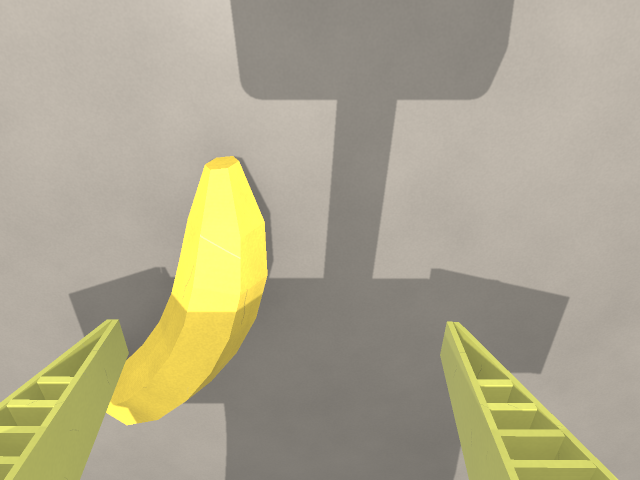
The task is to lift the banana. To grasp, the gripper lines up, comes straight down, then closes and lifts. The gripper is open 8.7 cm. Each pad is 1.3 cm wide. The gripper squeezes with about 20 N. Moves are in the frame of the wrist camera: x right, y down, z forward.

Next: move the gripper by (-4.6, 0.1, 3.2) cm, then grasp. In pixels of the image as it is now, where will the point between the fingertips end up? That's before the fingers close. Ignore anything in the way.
(156, 320)

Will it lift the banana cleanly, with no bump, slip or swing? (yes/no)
yes

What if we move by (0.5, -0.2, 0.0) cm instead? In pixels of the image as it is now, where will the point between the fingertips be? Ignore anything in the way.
(302, 329)

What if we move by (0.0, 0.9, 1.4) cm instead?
(287, 358)
